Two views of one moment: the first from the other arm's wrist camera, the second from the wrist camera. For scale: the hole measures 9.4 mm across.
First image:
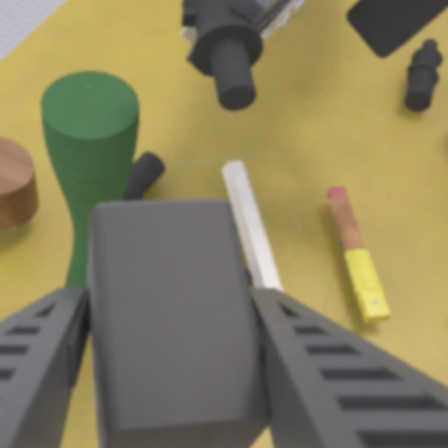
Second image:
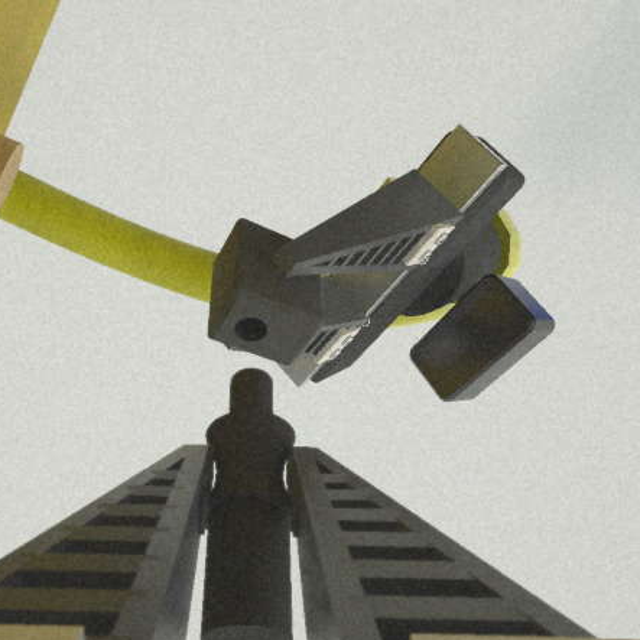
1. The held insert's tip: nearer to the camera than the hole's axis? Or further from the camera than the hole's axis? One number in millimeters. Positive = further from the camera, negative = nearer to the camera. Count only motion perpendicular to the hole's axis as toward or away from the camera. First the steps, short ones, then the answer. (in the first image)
The first image: tip at (237, 99), hole at (147, 254)
The second image: tip at (251, 381), hole at (250, 330)
Let g be the gap along the axis, d the offset away from the first image's camera, and s the offset to the right in the first image
s ≈ 22.0 mm
In the first image it looks 31.5 mm out along the axis: 0.88 g - 0.48 d + 0.05 s = 31.5
In the second image it looks 0.4 mm across the axis (right is positive): -0.77 d + 0.64 s = 0.4
Solving: g = 44.2 mm, d = 17.8 mm
Final answer: 17.8
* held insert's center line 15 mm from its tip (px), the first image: (226, 49)
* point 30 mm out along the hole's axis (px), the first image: (130, 116)
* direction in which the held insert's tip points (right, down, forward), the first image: [0.12, 0.86, -0.50]
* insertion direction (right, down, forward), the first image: [0.12, 0.86, -0.50]
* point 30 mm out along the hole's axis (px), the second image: (248, 413)
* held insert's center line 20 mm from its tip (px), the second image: (250, 464)
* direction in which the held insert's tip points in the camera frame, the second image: [0.02, -0.76, 0.65]
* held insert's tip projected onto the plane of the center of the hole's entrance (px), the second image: (254, 246)
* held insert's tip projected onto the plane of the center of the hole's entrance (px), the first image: (277, 278)
